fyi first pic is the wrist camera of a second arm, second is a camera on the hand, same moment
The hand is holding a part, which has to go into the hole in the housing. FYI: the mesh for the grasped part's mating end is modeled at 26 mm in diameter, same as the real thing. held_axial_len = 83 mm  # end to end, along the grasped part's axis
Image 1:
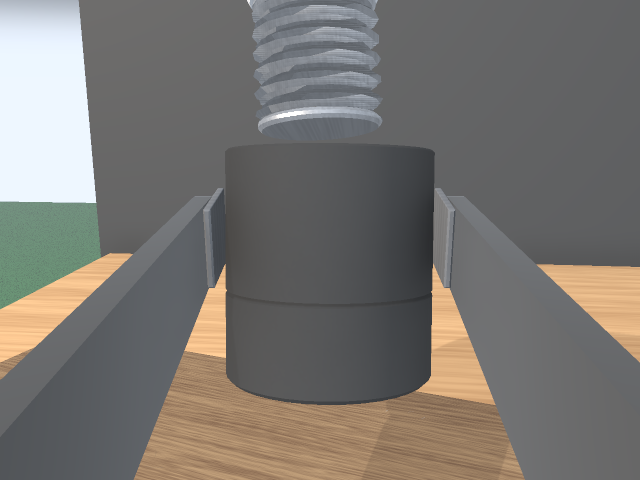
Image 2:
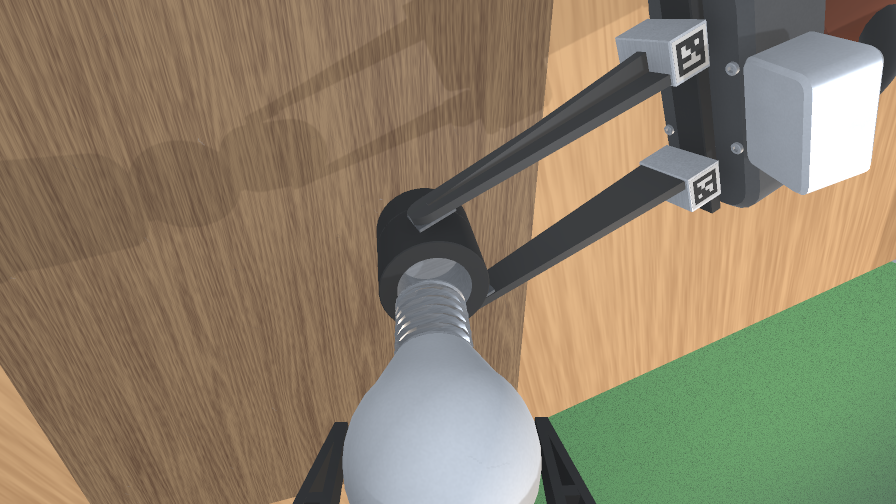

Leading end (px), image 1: (320, 129)
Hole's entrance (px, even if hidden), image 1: (330, 151)
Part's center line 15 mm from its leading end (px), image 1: (316, 56)
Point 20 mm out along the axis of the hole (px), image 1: (330, 48)
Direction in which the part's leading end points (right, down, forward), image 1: [0.05, 1.00, -0.02]
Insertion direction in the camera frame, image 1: [-0.01, 1.00, 0.07]
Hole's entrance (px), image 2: (434, 289)
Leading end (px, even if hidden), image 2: (430, 304)
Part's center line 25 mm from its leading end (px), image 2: (434, 358)
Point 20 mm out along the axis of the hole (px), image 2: (442, 325)
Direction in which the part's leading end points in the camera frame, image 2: [-0.08, -0.61, 0.79]
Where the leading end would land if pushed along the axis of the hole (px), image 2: (429, 296)
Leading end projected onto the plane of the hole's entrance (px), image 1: (320, 152)
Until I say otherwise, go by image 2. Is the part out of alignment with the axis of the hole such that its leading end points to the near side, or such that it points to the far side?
Near side
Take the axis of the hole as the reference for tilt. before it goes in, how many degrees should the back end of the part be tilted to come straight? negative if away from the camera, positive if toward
+4°
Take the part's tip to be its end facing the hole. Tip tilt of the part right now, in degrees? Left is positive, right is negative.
-4°
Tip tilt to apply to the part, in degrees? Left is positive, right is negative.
+4°
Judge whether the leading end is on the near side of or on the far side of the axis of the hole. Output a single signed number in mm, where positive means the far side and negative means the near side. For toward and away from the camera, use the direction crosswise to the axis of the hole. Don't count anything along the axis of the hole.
2.8
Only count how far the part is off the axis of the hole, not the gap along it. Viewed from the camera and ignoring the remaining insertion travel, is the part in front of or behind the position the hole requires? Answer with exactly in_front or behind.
behind
